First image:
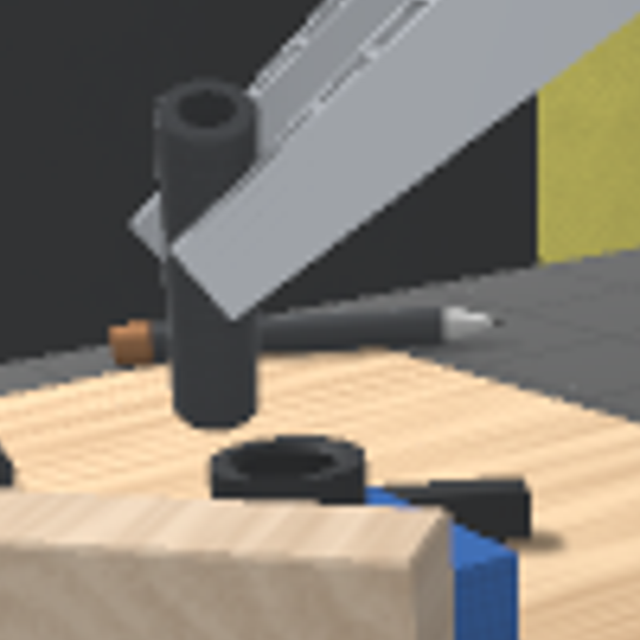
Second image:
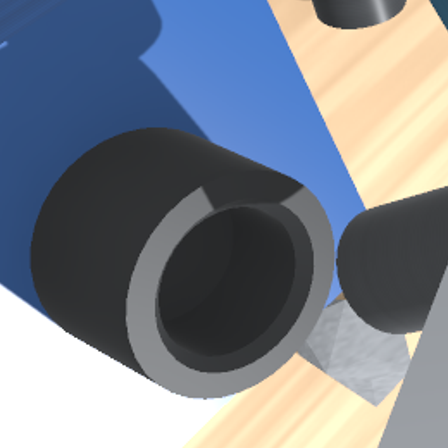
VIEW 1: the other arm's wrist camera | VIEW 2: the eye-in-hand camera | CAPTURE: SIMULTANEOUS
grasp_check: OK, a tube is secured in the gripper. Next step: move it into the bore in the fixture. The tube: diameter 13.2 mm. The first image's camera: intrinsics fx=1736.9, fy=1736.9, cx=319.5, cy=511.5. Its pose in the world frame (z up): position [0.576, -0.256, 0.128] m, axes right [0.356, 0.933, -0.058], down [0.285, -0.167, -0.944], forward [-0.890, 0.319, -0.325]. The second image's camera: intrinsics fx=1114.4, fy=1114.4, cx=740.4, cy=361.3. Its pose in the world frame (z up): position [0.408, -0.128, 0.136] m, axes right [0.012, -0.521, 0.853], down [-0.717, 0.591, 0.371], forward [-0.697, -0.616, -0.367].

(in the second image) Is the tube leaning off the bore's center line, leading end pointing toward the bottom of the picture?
Yes
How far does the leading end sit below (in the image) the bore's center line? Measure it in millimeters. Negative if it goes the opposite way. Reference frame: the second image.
-8.2
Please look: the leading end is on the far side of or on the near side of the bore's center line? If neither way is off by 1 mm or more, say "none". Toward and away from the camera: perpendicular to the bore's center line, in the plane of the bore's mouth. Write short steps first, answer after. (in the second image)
The second image: leading end at (393, 270), bore at (239, 287)
The first image: leading end at (216, 399), bore at (286, 458)
Let g be the gap along the axis, d the offset away from the second image's camera, and s the offset downward in the second image
s ≈ -8.2 mm
In the second image it looks 11.7 mm out along the axis: 0.71 g + 0.71 d + 0.03 s = 11.7
In the first image it looks -9.9 mm across the axis (right is positive): -0.81 d + 0.59 s = -9.9
Solving: g = 10.6 mm, d = 6.2 mm
So: Far side
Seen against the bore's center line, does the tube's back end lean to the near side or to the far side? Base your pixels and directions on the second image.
Near side
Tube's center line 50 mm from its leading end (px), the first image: (206, 122)
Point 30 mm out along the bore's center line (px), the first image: (273, 263)
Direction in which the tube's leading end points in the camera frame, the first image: [-0.02, 0.66, 0.75]
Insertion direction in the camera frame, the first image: [0.06, 0.94, 0.32]
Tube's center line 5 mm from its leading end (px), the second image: (424, 263)
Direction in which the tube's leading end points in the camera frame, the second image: [-0.80, 0.09, 0.59]
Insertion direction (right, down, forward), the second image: [-0.85, -0.37, 0.37]
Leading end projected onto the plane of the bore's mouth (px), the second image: (318, 235)
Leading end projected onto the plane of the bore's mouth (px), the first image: (221, 468)
